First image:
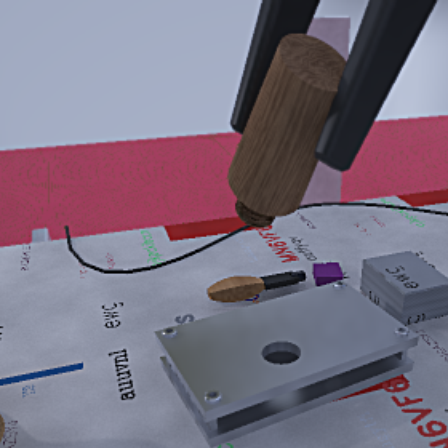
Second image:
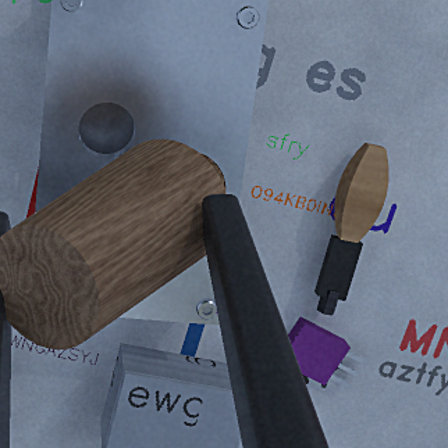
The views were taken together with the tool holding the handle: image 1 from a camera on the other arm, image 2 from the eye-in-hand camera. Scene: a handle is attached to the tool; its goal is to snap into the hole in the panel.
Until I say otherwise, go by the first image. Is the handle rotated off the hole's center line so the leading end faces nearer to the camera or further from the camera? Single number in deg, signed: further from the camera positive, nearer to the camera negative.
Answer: 27
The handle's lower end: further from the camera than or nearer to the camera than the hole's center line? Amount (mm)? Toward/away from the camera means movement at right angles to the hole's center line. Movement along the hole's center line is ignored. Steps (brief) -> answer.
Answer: Leading end at (254, 212), hole at (281, 352)
Gap along the axis ≈ 54.3 mm
Pushed straight in, it lands at (260, 332)
Its miss has a component of 21.0 px further from the camera
Scale that way ≈ 1.29 px/mm
Offset = 21.0 / 1.29 = 16.3 mm
=> Further, 16.3 mm
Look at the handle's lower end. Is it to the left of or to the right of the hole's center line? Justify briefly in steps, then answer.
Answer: Leading end at (254, 212), hole at (281, 352)
Gap along the axis ≈ 54.3 mm
Pushed straight in, it lands at (260, 332)
Its miss has a component of 19.8 px to the left
Scale that way ≈ 2.29 px/mm
Offset = 19.8 / 2.29 = 8.6 mm
=> Left
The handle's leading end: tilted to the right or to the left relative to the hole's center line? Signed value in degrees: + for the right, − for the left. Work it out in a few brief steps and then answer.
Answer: Leading end at (254, 212)
50 mm back along its center line: (302, 97)
If it were straight, that would be at (246, 56)
The difference has a component of 53.1 px to the right
At about 3.25 px/mm, that's 53.1 / 3.25 = 16.3 mm
Its rear end leans asin(16.3 / 50) = 19° that way, so its leading end points to the left
=> -19
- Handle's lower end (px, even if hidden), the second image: (195, 183)
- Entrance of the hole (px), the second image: (106, 130)
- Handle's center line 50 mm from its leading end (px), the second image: (78, 263)
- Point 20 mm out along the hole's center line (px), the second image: (109, 145)
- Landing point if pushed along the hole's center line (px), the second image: (168, 134)
